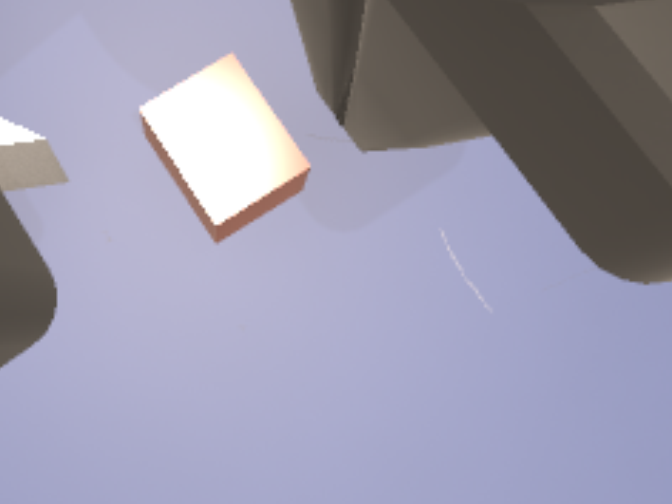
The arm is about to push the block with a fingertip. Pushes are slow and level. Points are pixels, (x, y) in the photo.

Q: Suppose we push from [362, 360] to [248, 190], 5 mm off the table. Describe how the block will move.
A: It slides along with almost no turn.

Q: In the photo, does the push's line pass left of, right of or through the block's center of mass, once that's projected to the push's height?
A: Through it

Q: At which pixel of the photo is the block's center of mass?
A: [223, 150]

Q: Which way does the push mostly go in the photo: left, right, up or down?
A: up
